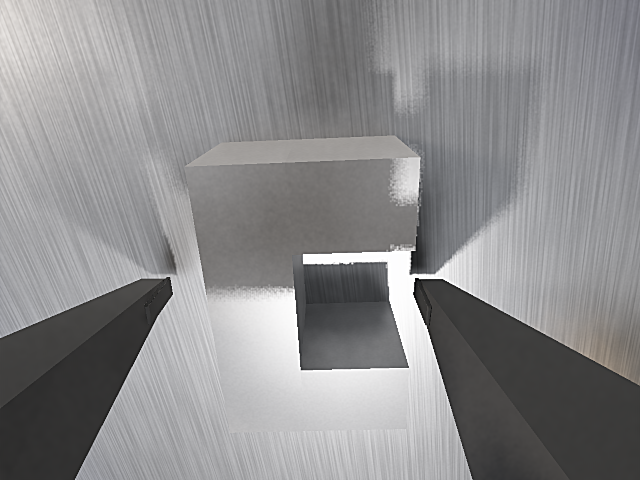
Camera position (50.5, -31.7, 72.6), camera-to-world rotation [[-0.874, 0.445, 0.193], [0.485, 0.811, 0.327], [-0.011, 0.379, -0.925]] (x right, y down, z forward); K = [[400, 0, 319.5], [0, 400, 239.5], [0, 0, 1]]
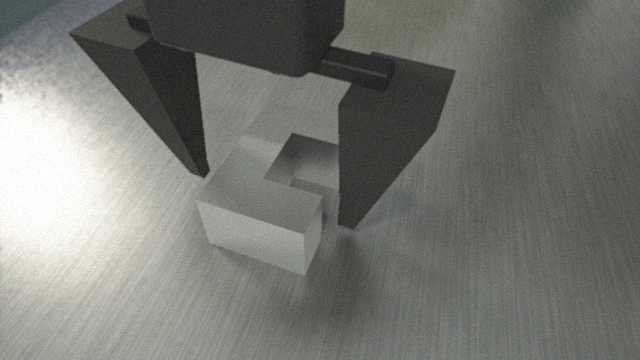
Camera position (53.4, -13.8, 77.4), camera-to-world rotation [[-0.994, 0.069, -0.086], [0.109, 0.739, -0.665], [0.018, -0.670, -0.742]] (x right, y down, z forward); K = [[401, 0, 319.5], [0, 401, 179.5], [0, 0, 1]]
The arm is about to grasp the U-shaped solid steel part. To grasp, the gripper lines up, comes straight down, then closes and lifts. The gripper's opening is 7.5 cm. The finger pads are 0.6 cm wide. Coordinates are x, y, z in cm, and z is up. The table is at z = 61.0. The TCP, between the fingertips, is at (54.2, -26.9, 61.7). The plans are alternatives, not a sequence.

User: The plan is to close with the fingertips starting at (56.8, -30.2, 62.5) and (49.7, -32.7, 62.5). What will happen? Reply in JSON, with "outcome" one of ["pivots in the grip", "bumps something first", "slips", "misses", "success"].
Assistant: {"outcome": "slips"}

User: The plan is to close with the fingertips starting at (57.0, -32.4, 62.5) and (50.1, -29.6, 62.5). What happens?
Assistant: A finger hits the U-shaped solid steel part on the way in.

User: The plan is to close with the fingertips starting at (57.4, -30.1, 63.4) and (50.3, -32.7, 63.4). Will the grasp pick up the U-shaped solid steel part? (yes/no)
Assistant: no
